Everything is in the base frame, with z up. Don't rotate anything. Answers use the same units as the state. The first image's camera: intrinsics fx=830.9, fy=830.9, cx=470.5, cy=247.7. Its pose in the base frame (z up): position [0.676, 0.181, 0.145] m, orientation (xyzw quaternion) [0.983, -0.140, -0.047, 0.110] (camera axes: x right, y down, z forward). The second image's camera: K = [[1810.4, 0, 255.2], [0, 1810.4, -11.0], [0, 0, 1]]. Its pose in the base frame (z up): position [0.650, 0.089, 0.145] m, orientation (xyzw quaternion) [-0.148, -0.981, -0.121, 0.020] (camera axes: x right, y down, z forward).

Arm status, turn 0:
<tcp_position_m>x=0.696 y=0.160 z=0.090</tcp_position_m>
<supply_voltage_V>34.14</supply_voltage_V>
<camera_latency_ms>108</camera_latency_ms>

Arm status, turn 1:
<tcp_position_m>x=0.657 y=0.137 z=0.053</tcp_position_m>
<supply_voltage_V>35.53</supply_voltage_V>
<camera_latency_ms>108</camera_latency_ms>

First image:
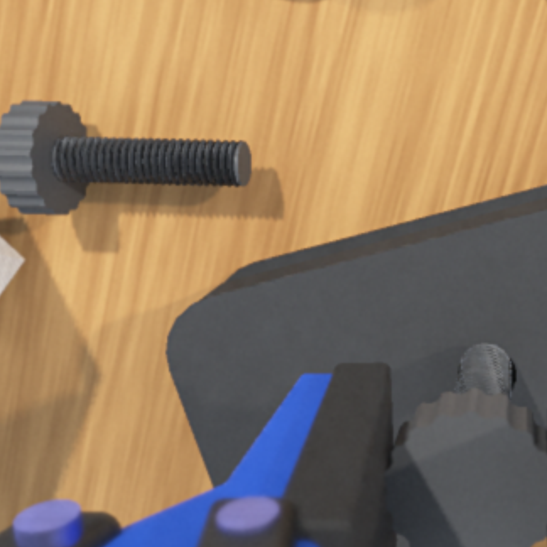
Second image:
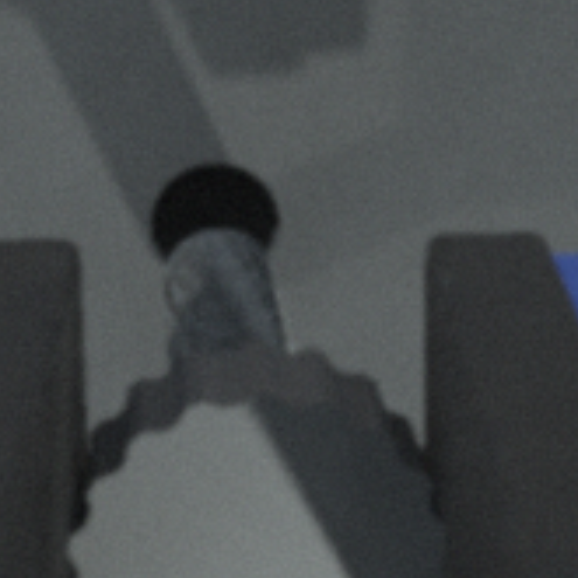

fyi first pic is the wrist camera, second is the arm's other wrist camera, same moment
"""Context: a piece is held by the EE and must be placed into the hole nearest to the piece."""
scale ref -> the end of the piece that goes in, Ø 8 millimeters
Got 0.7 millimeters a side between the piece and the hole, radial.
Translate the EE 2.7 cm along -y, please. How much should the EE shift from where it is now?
x=0.000 y=-0.027 z=0.000
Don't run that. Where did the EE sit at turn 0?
x=0.696 y=0.160 z=0.090
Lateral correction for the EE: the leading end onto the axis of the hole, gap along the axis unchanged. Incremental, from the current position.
x=-0.001 y=-0.003 z=0.000
